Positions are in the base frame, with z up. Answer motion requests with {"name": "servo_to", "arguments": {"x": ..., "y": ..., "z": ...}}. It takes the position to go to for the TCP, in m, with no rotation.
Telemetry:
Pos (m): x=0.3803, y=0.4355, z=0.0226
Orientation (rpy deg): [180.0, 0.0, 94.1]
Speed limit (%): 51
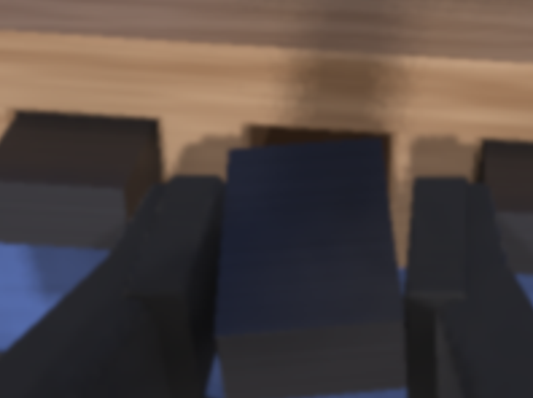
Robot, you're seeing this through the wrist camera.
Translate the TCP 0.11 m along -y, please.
{"name": "servo_to", "arguments": {"x": 0.3803, "y": 0.3255, "z": 0.0226}}
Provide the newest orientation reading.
[180.0, 0.0, 94.1]
